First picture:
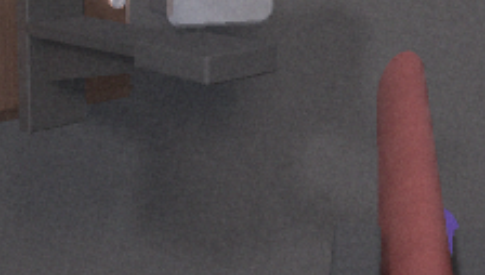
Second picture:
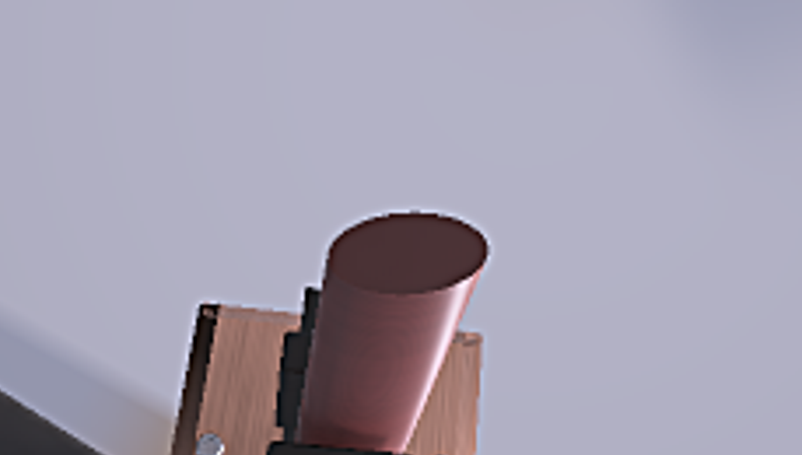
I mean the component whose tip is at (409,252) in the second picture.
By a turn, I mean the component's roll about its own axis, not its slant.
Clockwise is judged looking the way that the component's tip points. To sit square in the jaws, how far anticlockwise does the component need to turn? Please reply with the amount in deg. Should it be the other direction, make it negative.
12
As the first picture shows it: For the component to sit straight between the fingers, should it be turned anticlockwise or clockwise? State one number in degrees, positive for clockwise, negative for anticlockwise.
-12
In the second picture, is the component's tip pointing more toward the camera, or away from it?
Toward
